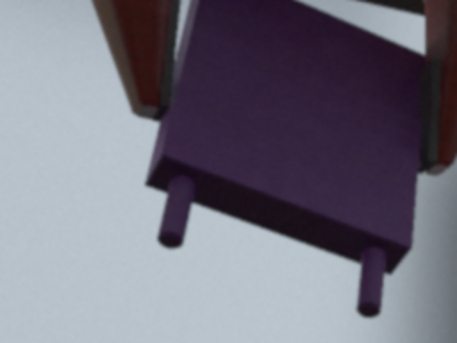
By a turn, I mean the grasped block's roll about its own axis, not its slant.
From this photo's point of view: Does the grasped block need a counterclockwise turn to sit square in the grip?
Yes
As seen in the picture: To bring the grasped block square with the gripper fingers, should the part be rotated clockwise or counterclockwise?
Counterclockwise
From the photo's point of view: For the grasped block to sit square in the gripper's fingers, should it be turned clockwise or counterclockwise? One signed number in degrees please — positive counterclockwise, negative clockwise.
5.0
